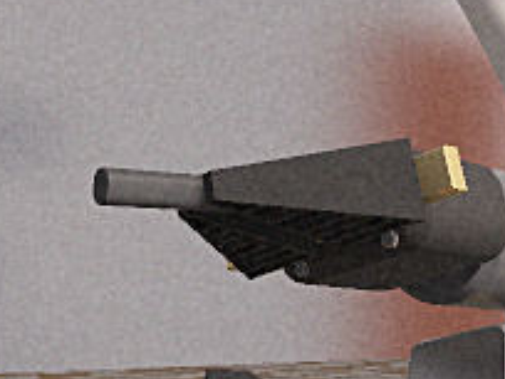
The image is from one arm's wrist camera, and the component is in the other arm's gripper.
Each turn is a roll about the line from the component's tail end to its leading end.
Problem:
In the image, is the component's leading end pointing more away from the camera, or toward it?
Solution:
Toward
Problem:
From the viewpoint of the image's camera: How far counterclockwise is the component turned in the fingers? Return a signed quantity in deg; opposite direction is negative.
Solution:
-21
